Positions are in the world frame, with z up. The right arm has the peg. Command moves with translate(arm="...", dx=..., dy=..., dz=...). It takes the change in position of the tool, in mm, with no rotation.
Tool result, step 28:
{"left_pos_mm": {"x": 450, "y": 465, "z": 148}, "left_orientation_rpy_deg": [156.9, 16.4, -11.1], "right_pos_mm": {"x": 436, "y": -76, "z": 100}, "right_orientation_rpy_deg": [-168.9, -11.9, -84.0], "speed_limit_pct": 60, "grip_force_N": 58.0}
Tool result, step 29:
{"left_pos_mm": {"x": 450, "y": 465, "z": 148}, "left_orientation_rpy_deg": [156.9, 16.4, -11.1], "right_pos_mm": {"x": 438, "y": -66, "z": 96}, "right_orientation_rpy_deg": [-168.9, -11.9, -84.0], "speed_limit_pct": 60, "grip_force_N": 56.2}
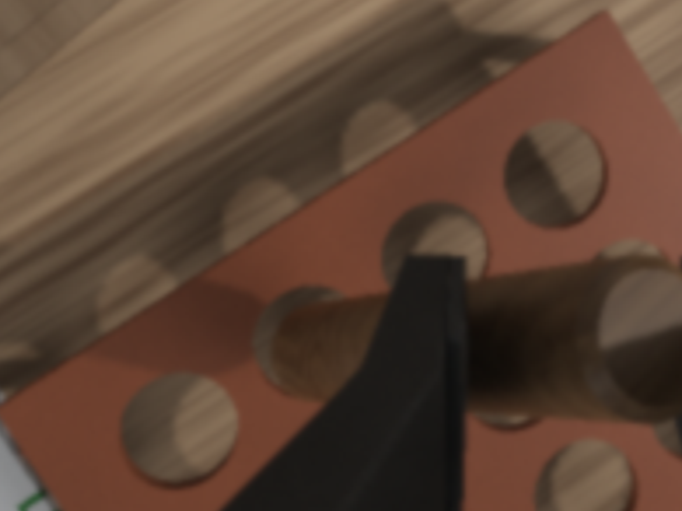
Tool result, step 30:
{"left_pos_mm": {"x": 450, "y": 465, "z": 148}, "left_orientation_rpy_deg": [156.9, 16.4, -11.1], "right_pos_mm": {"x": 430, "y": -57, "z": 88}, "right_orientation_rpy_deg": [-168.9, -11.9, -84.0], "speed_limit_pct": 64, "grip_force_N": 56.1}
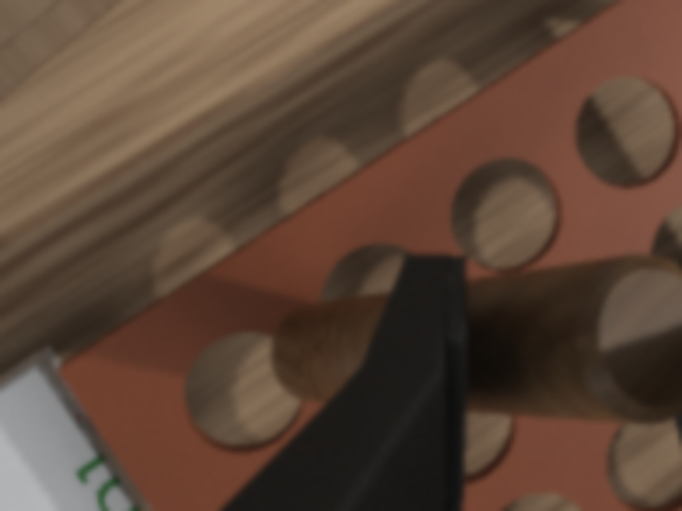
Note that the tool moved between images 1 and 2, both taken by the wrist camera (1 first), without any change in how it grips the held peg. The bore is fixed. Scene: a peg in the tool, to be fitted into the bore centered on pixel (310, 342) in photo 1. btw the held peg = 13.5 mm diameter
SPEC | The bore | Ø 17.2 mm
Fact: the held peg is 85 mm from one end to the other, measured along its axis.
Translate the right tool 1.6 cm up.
translate(arm="right", dx=0, dy=0, dz=16)
